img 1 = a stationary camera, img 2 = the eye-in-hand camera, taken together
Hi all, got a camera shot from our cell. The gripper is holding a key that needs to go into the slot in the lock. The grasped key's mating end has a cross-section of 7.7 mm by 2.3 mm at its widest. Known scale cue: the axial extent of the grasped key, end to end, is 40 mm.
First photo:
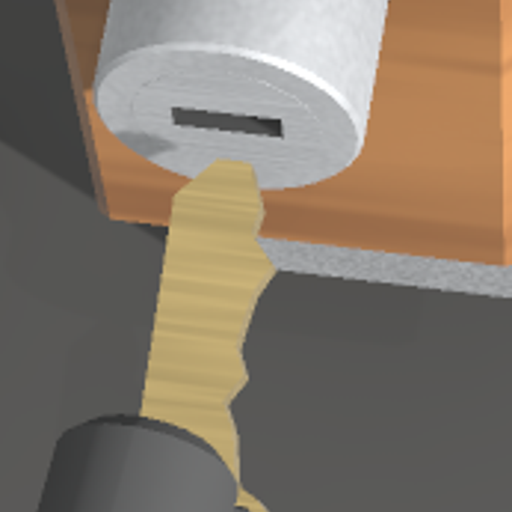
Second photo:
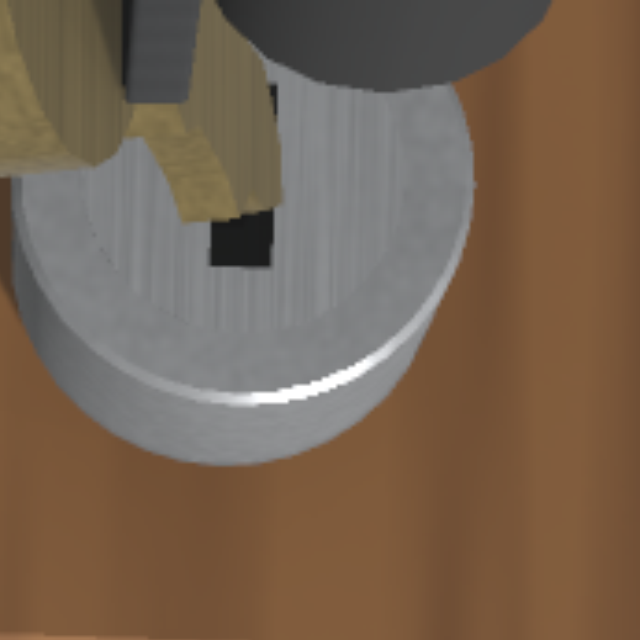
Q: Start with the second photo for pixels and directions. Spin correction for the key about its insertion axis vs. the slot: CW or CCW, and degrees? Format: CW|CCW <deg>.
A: CW 2
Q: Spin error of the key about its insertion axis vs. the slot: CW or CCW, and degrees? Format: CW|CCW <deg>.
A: CCW 2
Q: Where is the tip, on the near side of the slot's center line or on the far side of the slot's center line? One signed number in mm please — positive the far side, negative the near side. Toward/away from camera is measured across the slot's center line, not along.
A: -1.2
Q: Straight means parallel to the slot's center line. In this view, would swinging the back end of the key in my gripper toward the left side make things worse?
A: Yes
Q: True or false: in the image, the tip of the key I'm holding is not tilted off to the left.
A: True
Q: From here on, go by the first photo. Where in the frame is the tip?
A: (236, 163)
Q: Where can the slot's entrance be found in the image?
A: (227, 121)
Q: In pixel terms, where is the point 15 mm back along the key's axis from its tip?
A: (204, 371)
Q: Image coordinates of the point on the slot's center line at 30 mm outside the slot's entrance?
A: (155, 500)
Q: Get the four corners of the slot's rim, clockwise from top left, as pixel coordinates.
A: (170, 105), (281, 119), (283, 138), (173, 124)
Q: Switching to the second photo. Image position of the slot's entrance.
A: (243, 174)
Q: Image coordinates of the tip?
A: (254, 180)
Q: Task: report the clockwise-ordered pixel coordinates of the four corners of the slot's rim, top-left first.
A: (215, 81), (277, 83), (272, 268), (209, 266)
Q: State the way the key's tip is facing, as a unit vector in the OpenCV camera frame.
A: [0.31, 0.12, 0.94]
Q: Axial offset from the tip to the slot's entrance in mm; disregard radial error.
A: 3.4 mm
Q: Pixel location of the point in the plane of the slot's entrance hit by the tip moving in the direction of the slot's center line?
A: (248, 203)
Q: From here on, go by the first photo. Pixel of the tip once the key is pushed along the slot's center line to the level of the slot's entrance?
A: (244, 122)
